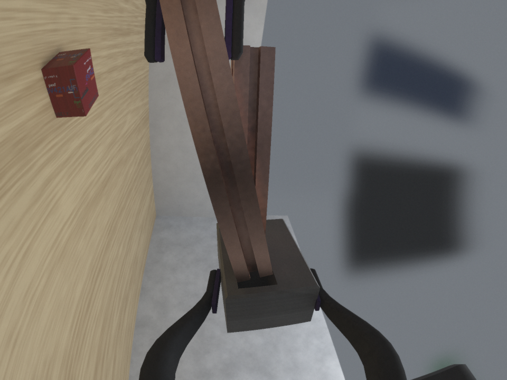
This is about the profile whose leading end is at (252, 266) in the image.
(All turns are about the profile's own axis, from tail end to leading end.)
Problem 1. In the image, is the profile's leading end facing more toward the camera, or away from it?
away
